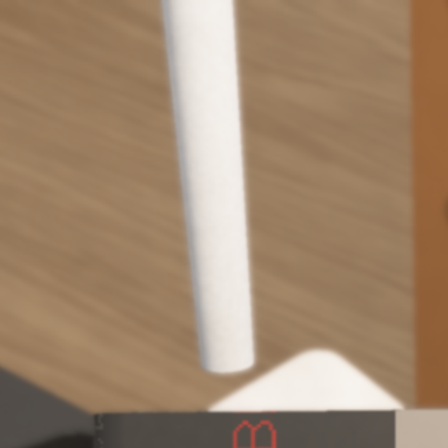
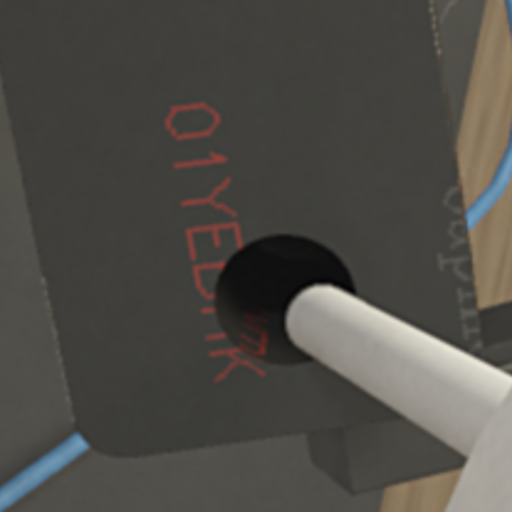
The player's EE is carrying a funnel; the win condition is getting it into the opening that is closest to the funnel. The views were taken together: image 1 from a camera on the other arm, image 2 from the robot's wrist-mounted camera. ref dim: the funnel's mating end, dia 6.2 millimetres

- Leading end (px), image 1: (227, 363)
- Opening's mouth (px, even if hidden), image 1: (235, 415)
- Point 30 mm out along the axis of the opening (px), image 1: (234, 108)
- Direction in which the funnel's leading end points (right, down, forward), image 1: [0.01, 0.93, 0.37]
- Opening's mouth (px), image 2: (285, 300)
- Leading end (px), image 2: (319, 319)
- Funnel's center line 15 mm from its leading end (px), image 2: (406, 368)
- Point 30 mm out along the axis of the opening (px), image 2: (268, 446)
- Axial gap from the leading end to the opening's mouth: 4.9 mm
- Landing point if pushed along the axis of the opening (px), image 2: (321, 298)
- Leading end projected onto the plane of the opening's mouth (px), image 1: (227, 414)
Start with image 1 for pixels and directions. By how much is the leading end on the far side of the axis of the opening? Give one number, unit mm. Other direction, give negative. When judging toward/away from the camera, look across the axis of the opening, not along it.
-2.5
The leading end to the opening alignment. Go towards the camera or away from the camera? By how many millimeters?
Away, 2.5 mm
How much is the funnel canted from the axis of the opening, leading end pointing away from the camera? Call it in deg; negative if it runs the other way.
24
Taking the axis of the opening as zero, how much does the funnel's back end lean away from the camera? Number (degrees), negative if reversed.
-24
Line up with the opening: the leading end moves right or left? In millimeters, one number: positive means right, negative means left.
0.7
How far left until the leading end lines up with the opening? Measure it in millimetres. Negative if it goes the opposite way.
-0.7
